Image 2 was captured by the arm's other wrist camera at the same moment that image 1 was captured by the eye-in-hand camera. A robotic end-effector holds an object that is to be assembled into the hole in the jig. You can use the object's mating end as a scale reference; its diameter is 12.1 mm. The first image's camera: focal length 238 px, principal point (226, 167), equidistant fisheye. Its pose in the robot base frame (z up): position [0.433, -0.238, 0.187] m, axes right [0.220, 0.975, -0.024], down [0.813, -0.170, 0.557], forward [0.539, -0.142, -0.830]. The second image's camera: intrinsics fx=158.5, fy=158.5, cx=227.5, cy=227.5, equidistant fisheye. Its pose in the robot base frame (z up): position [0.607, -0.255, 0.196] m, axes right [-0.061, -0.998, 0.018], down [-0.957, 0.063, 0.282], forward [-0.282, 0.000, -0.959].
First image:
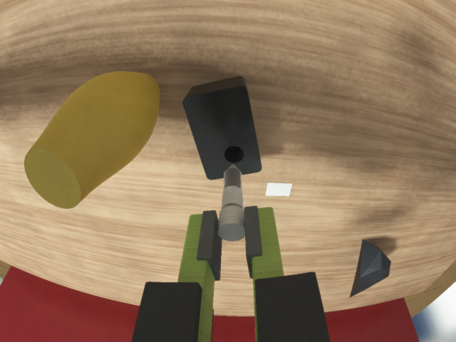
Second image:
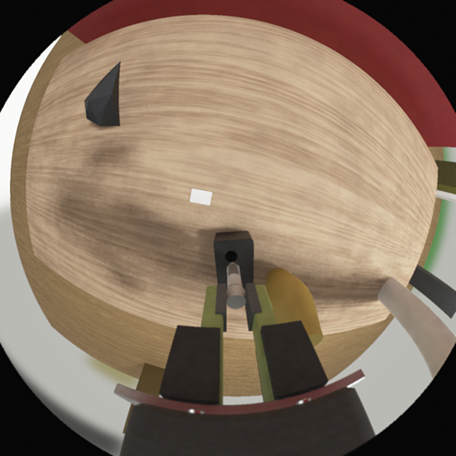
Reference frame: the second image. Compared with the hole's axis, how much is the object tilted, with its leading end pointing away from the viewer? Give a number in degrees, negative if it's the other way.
0.1
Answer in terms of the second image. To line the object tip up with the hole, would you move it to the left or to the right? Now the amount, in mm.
left, 0.9 mm
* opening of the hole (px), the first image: (234, 154)
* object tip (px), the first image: (232, 166)
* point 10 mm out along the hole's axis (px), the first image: (234, 161)
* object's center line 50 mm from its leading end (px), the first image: (232, 217)
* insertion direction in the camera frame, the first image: [0.02, -0.56, 0.83]
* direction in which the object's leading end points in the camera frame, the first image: [0.03, -0.56, 0.83]
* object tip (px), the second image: (232, 263)
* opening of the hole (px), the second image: (231, 256)
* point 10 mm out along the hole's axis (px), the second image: (231, 260)
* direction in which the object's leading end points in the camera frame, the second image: [-0.02, -0.28, 0.96]
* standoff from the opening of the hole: 15.7 mm
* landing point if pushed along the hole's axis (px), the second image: (231, 256)
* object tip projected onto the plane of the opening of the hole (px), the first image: (232, 154)
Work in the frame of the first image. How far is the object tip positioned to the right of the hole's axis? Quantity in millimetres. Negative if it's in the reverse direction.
-0.9
